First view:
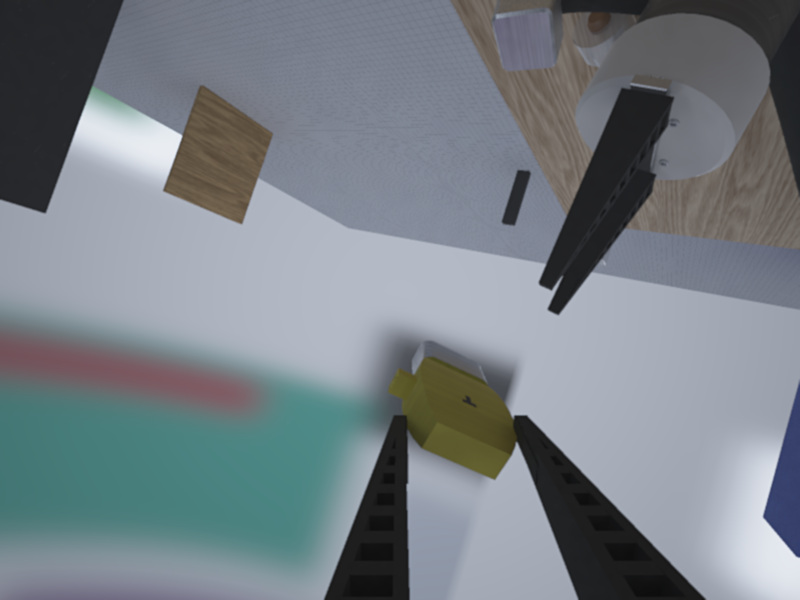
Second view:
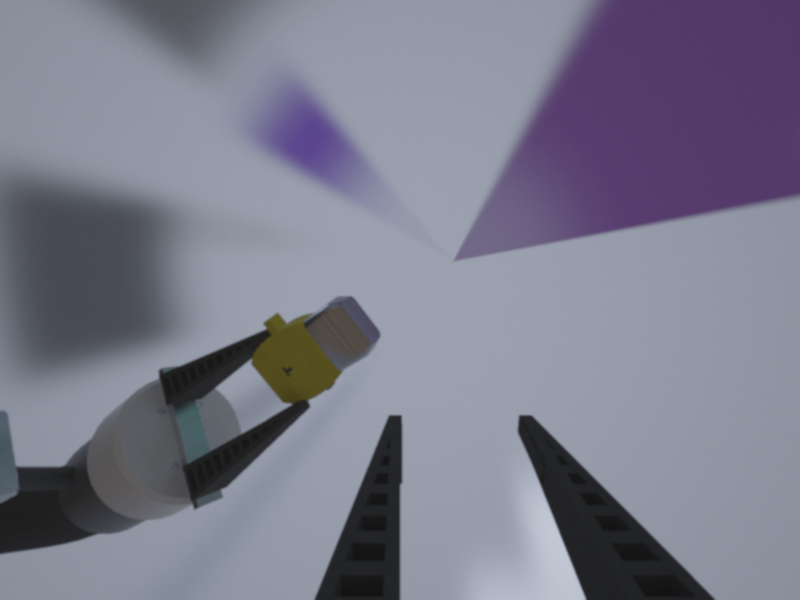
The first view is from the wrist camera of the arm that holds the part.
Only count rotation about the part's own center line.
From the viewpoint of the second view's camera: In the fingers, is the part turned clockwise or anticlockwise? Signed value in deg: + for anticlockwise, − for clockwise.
27
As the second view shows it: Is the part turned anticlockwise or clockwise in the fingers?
anticlockwise
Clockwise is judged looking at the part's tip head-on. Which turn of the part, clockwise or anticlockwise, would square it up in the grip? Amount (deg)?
clockwise, 27°
